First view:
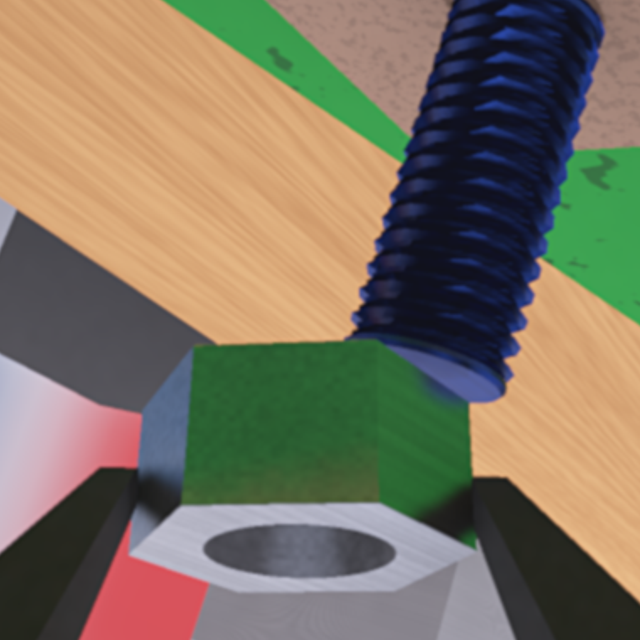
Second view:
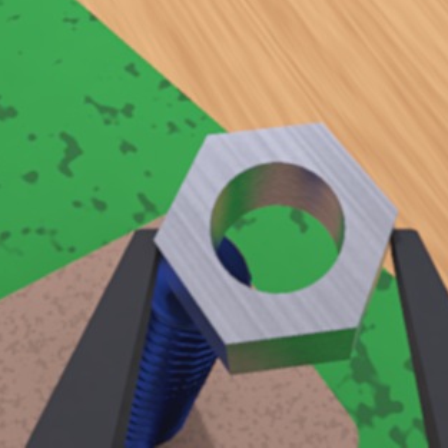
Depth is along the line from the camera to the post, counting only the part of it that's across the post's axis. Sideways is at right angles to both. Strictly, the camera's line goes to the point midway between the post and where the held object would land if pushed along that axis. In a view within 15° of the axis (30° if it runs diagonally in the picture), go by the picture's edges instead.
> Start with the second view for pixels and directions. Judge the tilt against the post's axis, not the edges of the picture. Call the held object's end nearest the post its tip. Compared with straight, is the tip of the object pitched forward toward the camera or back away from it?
The tip is pitched back away from the camera.

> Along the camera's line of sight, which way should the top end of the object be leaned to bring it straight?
Away from the camera

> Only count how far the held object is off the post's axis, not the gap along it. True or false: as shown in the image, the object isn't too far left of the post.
True

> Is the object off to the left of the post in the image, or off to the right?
It's off to the right.

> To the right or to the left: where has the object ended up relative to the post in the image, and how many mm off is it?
To the right, 14 mm

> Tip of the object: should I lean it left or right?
Left.
